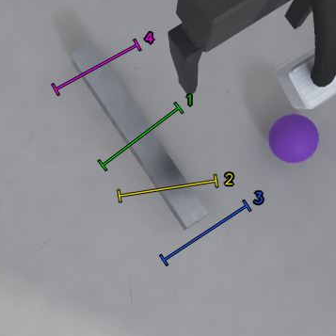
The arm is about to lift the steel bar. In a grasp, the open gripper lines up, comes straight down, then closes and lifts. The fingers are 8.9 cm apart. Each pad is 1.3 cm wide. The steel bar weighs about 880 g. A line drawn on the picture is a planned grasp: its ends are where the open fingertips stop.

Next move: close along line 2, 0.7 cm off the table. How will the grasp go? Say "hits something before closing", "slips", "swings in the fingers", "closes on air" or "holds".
swings in the fingers
